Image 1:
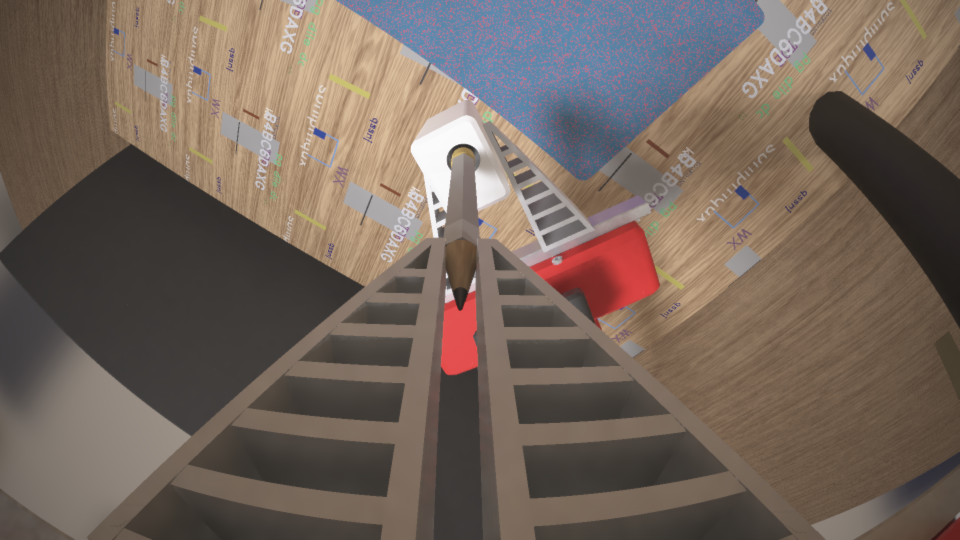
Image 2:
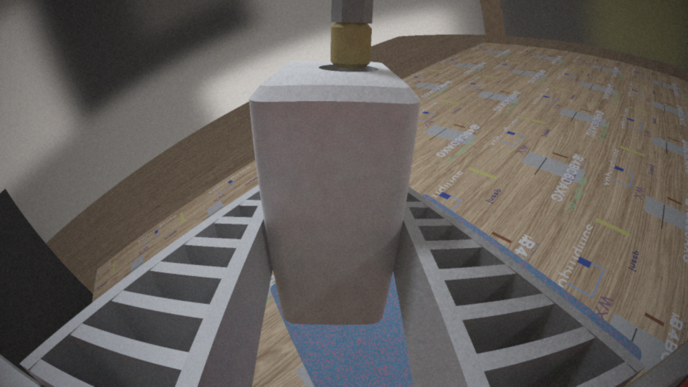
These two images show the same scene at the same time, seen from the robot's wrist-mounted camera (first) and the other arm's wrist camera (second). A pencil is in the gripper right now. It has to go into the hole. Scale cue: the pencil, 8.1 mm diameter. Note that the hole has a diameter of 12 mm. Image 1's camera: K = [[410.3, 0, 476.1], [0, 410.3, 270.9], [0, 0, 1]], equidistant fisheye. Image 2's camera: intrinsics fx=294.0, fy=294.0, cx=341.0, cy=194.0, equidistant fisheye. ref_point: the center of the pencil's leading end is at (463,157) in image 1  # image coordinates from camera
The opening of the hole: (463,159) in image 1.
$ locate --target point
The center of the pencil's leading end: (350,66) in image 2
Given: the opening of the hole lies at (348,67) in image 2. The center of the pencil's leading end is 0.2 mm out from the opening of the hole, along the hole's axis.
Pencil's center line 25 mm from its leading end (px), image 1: (462,178)
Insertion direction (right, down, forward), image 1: [-0.02, -0.50, 0.87]
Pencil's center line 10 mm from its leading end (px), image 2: (351,18)
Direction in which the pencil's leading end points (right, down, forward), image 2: [-0.03, 0.84, 0.54]
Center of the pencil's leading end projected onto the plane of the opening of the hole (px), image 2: (350,67)
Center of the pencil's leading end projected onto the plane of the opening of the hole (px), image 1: (463,157)

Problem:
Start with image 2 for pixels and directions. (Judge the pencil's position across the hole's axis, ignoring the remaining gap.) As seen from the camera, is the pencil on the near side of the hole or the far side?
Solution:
far

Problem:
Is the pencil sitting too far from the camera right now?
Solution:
Yes
